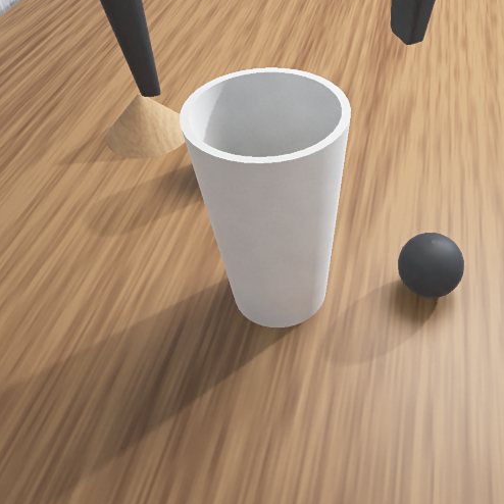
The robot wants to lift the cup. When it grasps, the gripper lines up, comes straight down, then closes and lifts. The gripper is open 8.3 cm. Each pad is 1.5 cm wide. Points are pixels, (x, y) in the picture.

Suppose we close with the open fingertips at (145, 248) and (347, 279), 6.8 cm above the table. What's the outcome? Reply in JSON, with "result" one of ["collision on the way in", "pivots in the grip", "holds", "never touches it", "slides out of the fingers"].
{"result": "slides out of the fingers"}
